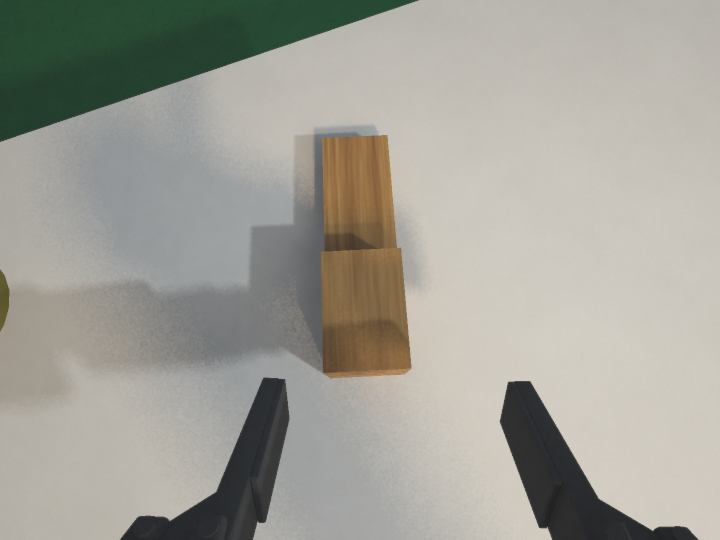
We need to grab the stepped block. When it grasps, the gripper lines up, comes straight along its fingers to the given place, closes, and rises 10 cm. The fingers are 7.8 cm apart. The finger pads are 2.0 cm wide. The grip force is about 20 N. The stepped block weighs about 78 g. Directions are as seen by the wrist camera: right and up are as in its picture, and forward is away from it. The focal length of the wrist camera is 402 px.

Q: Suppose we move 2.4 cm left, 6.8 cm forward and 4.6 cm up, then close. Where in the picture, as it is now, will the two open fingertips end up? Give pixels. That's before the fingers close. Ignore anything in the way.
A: (266, 272) and (412, 273)

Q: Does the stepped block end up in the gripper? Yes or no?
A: Yes

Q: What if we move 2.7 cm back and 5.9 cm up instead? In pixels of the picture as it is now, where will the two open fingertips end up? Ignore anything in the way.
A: (271, 228) and (535, 229)

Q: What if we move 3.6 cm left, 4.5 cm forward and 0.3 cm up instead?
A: (229, 361) and (392, 362)
